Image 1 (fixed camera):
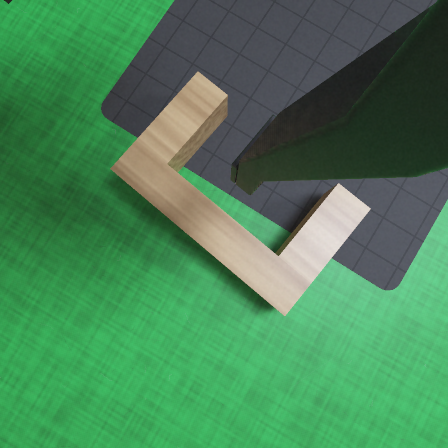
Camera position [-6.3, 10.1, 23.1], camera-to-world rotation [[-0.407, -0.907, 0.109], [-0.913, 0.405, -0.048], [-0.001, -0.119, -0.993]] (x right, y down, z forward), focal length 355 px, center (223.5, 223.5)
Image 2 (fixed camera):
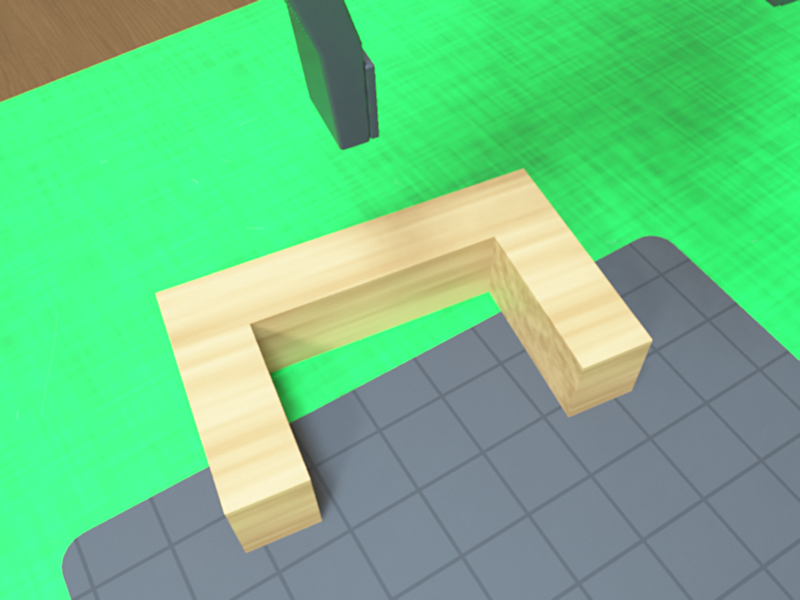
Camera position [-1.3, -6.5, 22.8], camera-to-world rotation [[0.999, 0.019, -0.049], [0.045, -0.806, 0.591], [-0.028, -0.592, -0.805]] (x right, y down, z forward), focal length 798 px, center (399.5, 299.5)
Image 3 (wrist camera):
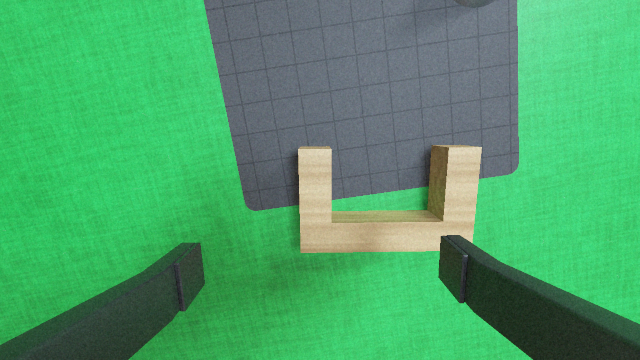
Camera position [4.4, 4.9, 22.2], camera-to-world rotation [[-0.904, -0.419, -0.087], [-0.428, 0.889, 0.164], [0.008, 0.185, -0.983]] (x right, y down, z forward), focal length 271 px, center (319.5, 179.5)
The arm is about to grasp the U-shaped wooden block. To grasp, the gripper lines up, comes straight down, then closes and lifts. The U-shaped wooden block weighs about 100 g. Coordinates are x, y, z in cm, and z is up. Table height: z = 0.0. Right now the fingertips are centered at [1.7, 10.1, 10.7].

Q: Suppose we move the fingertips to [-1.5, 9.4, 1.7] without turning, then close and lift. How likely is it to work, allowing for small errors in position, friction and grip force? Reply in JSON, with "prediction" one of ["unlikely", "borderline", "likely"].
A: {"prediction": "unlikely"}
